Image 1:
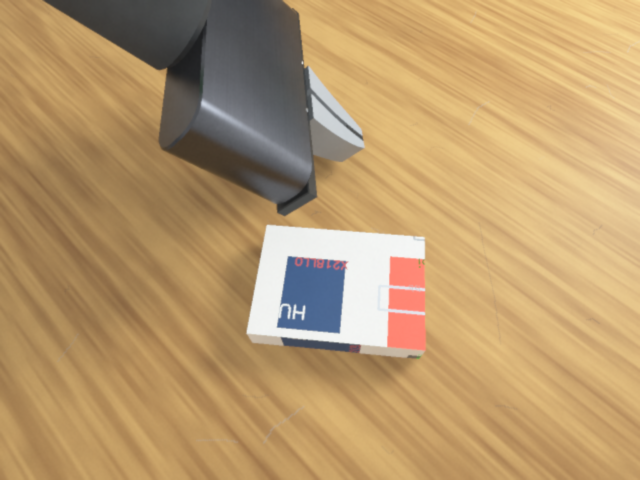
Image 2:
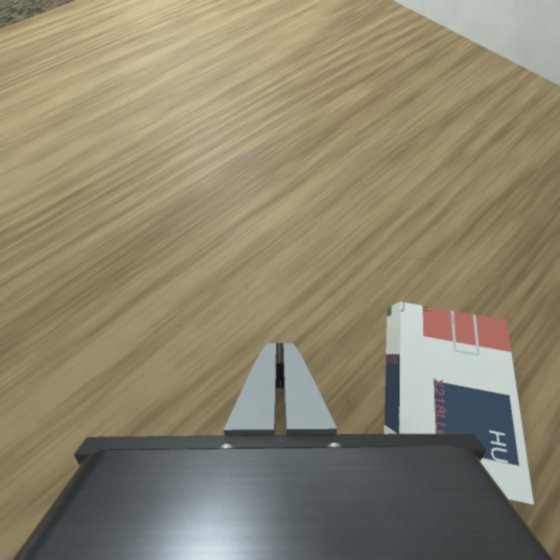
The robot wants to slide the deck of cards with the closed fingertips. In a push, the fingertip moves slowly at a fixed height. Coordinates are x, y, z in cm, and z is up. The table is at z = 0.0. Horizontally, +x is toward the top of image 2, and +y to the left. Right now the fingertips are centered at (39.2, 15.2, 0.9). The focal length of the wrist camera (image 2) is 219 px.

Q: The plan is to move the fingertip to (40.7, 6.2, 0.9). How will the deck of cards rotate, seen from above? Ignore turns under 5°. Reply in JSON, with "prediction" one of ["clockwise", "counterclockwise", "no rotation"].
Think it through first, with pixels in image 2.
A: The push goes from (279, 355) to (432, 327).
In image 2, it goes mostly right.
The center of mass is at (446, 387).
The push's line passes above the center of mass.
Pushing right, above the center of mass, turns it clockwise.
Answer: {"prediction": "clockwise"}
